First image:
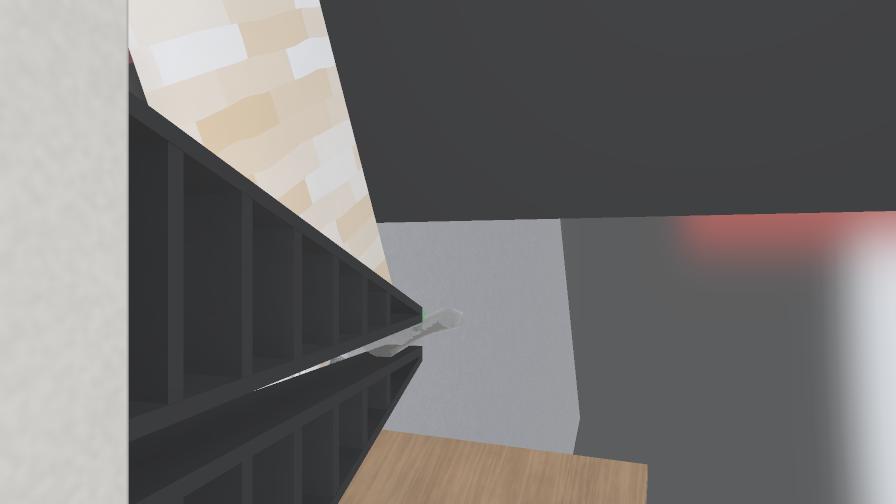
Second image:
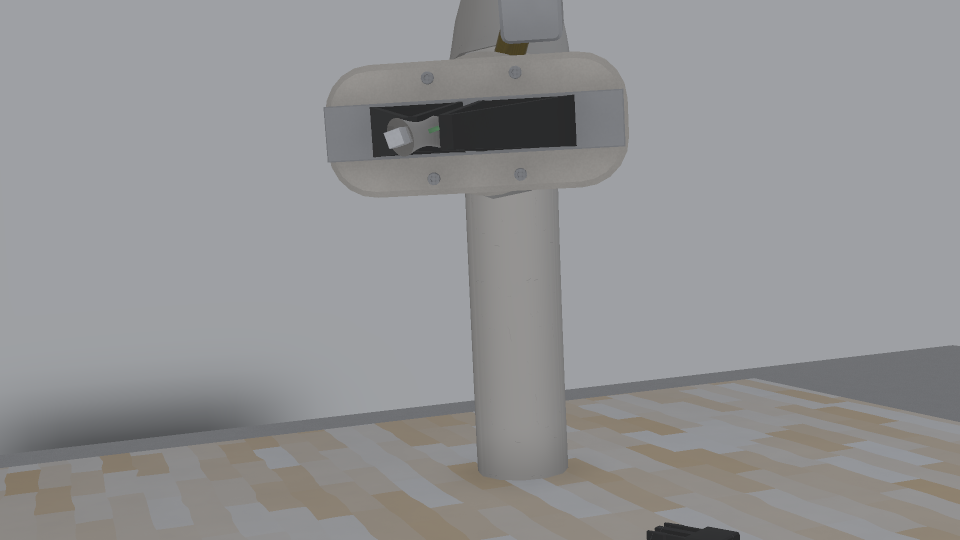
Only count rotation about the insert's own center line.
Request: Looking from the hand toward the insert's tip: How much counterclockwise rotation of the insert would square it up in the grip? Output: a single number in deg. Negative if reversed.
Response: 17

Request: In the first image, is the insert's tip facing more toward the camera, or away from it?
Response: away

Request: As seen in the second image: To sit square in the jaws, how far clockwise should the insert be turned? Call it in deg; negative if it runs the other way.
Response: 17

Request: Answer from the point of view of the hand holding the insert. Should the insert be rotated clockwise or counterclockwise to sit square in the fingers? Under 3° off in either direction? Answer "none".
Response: counterclockwise
